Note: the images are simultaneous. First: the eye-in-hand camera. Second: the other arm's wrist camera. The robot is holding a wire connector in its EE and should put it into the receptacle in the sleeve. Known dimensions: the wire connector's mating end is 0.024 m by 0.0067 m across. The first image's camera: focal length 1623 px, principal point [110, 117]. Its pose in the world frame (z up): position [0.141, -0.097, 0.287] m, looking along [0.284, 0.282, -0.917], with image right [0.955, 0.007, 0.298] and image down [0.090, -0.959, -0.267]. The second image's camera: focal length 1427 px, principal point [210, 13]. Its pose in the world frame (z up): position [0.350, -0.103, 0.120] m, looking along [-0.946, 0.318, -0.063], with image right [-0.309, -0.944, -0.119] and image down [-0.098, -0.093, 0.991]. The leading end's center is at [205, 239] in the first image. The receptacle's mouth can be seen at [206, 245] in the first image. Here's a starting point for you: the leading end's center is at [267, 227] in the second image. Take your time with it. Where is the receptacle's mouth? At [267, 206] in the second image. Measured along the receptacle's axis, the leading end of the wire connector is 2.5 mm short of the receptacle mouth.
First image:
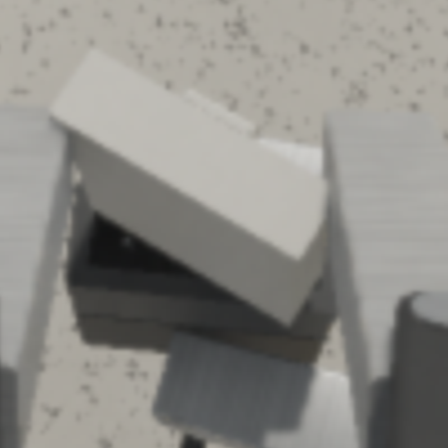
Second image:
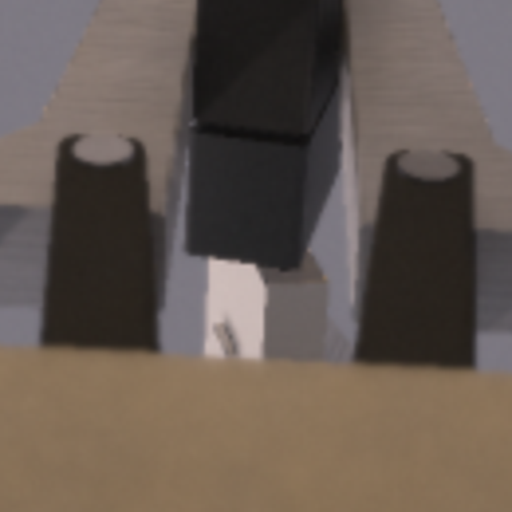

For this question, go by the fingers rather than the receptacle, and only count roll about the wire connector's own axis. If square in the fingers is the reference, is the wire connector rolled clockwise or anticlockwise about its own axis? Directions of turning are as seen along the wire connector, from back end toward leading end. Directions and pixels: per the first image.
Clockwise
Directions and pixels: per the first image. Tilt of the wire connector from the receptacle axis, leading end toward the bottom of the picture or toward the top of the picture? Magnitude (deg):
0 degrees
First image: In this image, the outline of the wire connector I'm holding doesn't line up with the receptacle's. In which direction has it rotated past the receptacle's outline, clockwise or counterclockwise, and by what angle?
Clockwise, 26°.
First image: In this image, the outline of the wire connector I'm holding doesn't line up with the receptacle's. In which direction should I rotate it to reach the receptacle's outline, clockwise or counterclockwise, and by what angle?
Counterclockwise, 26°.
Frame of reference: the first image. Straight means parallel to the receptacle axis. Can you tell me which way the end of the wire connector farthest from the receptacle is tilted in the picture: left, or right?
Left
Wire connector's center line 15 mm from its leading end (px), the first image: [199, 198]
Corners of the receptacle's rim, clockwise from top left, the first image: [94, 201], [324, 223], [320, 290], [87, 266]
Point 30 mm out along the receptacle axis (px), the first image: [211, 158]
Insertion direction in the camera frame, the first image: [0.04, 0.33, 0.94]
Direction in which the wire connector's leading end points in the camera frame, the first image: [0.09, 0.33, 0.94]
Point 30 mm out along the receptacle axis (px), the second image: [251, 449]
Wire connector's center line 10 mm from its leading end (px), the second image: [262, 308]
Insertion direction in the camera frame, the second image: [0.05, -0.96, -0.27]
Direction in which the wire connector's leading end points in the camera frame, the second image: [0.04, -0.95, -0.32]
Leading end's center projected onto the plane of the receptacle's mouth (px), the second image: [268, 206]
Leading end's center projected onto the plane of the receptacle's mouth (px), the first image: [205, 245]
